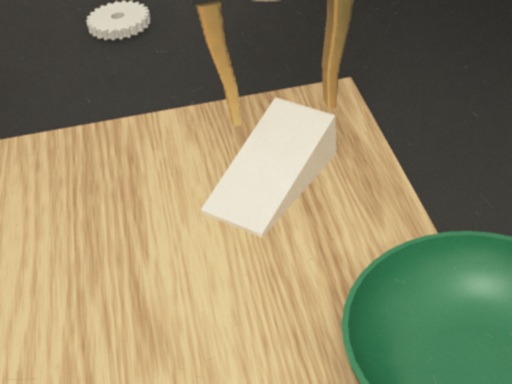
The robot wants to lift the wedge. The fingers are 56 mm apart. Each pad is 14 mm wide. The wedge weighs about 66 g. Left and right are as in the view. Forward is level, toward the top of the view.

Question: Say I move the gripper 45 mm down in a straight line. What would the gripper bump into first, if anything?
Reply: The wedge
